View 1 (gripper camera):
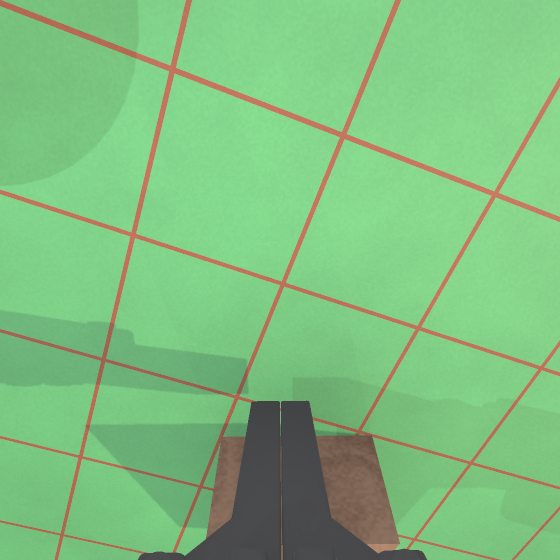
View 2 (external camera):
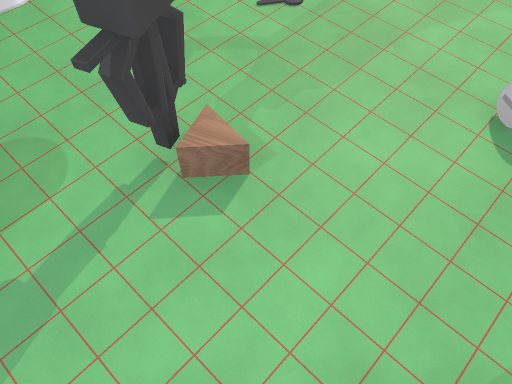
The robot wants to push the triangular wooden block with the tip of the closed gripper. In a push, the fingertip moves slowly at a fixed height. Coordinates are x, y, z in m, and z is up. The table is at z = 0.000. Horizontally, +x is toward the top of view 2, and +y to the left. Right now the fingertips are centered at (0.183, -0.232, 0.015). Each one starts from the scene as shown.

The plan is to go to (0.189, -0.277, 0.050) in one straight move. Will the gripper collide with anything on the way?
Yes

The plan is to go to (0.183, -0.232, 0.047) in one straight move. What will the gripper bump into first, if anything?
Nothing

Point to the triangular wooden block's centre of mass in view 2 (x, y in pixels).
(212, 147)

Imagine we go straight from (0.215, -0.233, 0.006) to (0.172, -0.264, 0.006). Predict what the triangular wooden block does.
It slides along with almost no turn.

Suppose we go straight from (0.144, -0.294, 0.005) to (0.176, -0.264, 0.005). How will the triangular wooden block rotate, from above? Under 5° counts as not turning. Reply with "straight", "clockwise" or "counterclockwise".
counterclockwise

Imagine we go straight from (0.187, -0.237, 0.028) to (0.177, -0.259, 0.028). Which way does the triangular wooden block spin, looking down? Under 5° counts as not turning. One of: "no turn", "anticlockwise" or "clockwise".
no turn

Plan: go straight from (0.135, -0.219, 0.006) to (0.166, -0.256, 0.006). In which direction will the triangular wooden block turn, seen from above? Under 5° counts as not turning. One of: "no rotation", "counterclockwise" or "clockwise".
clockwise

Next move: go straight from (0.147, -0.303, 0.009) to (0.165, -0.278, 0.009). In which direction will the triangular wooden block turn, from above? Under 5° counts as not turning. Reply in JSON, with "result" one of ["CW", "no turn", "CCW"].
{"result": "CCW"}

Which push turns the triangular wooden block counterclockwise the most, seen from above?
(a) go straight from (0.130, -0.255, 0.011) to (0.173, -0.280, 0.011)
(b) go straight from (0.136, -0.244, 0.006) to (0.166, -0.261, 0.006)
(a)

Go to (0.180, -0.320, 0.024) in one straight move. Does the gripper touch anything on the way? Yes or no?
Yes

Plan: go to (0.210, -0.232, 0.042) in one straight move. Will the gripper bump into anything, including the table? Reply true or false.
false
